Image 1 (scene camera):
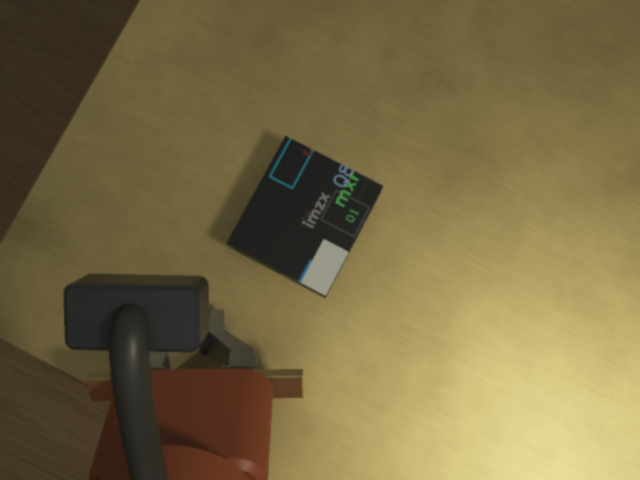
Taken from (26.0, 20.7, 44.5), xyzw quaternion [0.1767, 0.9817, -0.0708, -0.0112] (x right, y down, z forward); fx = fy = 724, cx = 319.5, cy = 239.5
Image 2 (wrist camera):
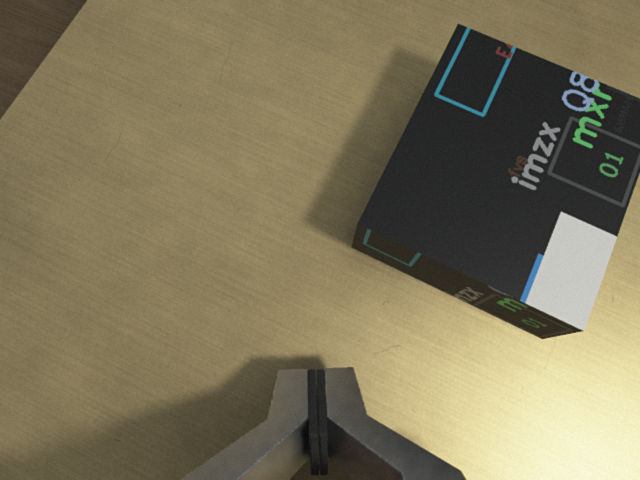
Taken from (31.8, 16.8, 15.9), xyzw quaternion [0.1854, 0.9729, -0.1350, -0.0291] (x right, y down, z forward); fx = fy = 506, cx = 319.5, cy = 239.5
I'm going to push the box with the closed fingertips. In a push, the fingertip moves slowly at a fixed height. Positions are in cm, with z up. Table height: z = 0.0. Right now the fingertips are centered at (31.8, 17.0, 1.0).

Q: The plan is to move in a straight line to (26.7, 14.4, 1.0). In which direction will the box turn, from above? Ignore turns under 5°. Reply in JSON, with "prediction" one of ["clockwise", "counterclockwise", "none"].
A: {"prediction": "none"}
